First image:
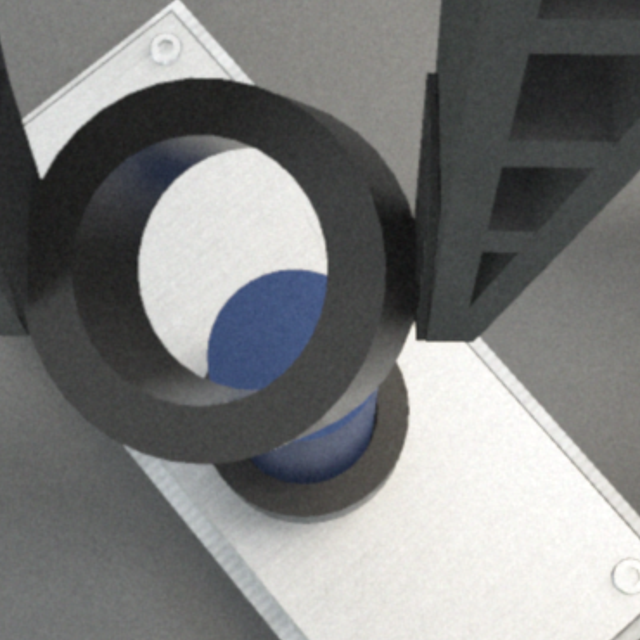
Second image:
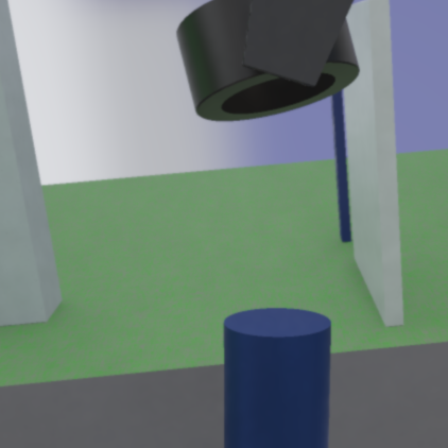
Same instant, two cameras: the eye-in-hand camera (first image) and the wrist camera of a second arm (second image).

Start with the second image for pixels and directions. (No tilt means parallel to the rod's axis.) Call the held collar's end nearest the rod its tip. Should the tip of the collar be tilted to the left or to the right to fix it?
The tip should be tilted to the left.
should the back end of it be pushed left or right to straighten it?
right
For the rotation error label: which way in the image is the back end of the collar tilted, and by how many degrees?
Left, 15°
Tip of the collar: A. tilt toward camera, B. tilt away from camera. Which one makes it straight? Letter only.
B
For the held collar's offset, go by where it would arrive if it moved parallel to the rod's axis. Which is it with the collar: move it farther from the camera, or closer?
Move it closer to the camera, 2.4 mm.
